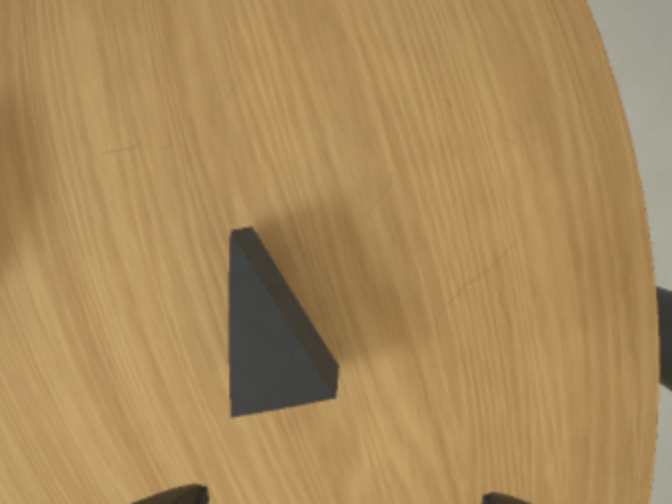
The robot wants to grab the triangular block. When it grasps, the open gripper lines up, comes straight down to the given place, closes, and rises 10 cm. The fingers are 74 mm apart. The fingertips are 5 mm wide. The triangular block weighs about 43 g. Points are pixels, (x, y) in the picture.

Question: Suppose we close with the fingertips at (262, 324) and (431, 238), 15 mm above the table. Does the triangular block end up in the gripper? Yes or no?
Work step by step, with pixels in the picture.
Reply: Way in: a finger hits the triangular block at (247, 332).
Answer: No
